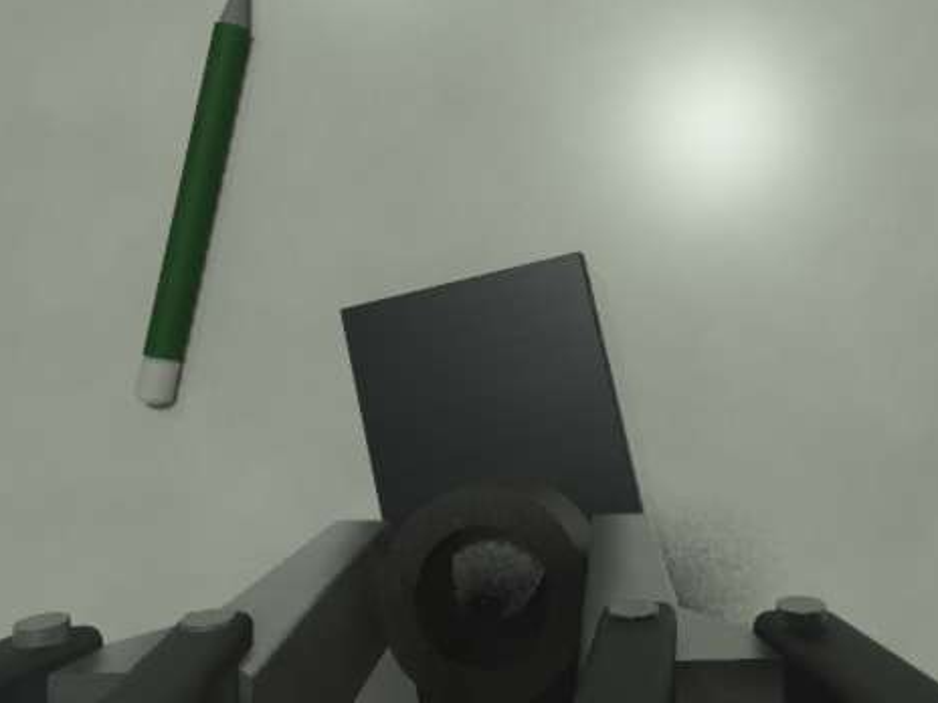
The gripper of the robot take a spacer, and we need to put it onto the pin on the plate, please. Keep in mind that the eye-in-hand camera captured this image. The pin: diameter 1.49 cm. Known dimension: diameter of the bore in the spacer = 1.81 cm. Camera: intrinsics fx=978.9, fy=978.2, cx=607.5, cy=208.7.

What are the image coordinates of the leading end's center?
(509, 574)
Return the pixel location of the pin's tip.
(490, 568)
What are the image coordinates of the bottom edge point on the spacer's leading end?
(506, 675)
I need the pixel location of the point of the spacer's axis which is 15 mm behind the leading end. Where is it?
(484, 594)
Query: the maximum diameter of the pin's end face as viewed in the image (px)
101 px
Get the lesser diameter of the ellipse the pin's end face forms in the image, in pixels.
96 px
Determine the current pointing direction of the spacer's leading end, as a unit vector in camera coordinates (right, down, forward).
[0.13, 0.18, 0.98]
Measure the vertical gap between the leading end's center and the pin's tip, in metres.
0.003 m
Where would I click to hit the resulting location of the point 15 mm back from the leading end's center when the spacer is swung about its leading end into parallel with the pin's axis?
(491, 602)
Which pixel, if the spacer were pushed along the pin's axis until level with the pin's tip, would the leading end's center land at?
(512, 569)
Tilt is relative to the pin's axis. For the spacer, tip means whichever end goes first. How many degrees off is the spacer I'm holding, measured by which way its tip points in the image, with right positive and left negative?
4°
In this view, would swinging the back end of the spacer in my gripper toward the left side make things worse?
Yes
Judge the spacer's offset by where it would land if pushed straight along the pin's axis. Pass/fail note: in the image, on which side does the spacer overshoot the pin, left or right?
Right
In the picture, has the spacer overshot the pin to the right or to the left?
It has overshot to the right.
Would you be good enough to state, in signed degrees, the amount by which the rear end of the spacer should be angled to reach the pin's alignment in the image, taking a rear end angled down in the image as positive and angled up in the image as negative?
+4°
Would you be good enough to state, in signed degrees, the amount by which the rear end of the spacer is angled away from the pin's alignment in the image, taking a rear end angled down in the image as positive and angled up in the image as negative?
-4°
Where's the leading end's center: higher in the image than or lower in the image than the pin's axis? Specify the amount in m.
0.000 m
